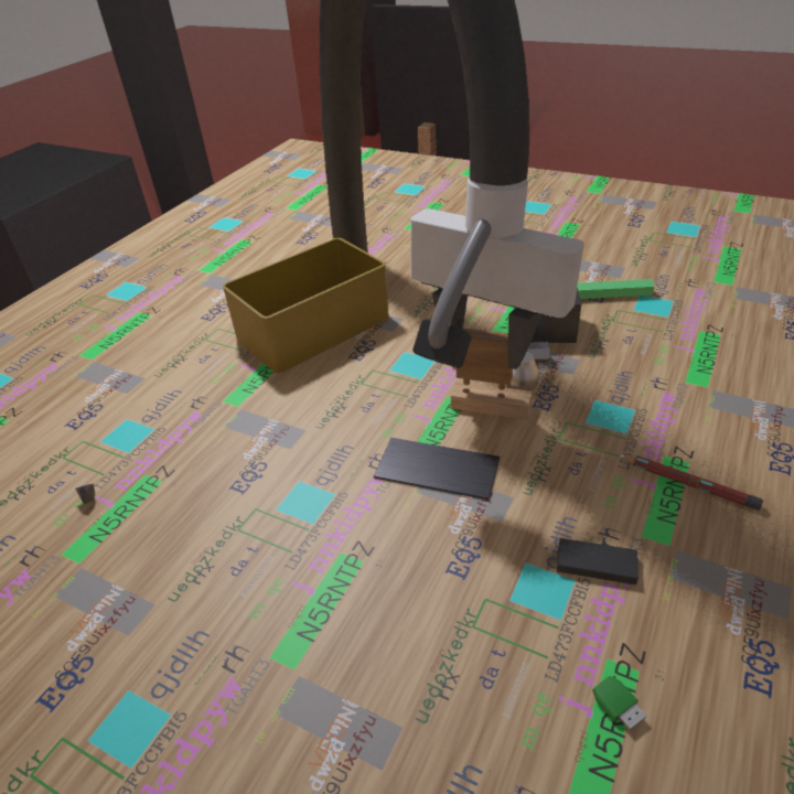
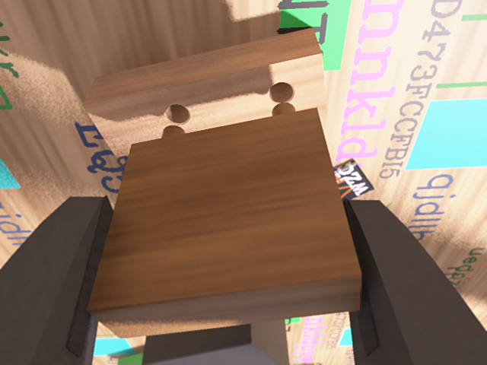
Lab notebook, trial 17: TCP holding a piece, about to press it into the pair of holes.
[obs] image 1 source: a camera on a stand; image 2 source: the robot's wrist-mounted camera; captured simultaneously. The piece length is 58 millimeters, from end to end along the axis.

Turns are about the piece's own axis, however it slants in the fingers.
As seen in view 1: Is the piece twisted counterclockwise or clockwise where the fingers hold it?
counterclockwise

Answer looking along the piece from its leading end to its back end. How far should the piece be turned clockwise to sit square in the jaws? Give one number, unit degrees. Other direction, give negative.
-15

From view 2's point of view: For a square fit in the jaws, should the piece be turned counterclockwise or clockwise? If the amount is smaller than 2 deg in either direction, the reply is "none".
clockwise

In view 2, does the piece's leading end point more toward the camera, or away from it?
away
